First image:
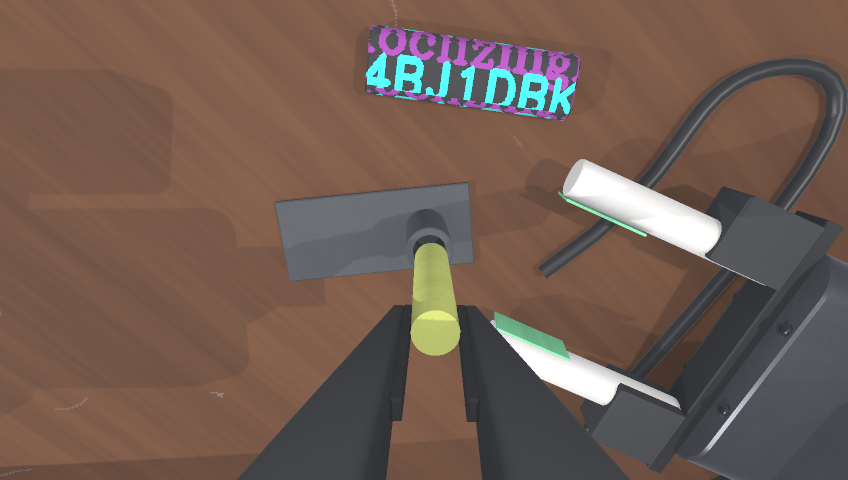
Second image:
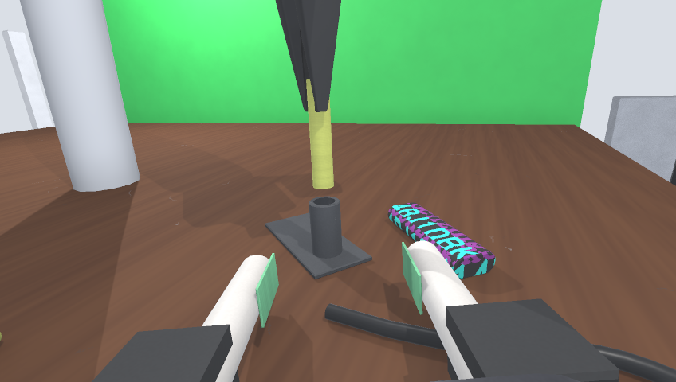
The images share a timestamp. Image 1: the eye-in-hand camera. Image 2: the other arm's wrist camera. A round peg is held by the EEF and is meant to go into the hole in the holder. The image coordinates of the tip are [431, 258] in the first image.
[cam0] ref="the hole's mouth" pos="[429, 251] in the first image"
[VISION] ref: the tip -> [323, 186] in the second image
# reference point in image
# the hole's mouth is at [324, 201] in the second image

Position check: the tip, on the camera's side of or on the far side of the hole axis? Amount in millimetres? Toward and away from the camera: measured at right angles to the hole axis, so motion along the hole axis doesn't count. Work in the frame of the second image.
0.1 mm to the camera's side
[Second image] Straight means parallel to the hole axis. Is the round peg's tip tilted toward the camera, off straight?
Yes.
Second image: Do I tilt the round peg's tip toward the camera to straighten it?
No.
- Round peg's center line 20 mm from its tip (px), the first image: [432, 282]
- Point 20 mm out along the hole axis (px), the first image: [433, 273]
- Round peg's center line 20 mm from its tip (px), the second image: [321, 144]
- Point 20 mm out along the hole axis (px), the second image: [321, 160]
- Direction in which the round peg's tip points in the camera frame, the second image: [0.04, 0.96, 0.28]
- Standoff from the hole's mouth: 7.6 mm
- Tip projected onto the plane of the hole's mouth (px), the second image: [324, 201]
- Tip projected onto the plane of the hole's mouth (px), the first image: [430, 250]
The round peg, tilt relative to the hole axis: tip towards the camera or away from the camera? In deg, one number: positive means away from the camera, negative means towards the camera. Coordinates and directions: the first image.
1
